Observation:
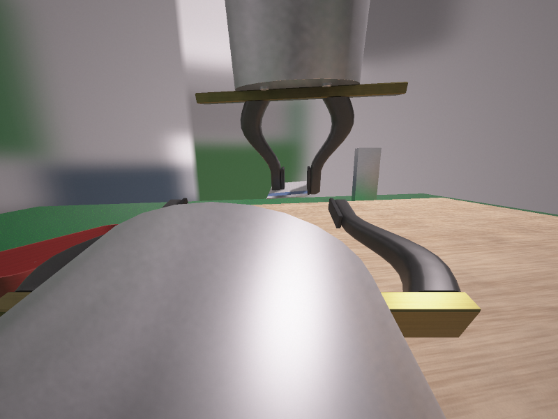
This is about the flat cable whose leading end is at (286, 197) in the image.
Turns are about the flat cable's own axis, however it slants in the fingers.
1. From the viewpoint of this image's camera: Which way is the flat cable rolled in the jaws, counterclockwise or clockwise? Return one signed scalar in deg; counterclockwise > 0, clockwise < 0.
+4.8
